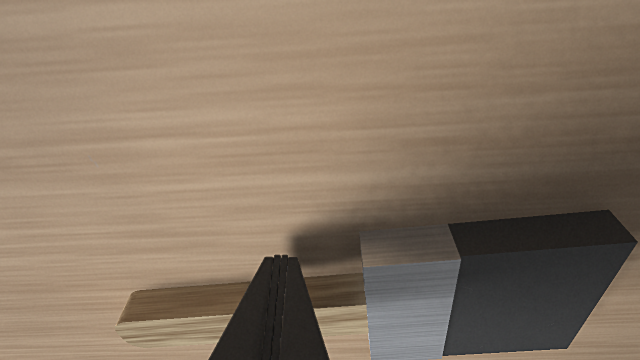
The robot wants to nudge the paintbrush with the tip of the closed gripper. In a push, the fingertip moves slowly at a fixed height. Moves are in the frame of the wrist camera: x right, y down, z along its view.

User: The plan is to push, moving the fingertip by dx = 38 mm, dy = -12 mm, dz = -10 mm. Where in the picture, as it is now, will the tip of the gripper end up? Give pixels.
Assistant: [415, 238]

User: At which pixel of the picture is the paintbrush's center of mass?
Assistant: [395, 301]

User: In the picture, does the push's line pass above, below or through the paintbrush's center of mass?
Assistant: Above it

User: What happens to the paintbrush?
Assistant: It slides, and turns clockwise by about 15° (seen from above).
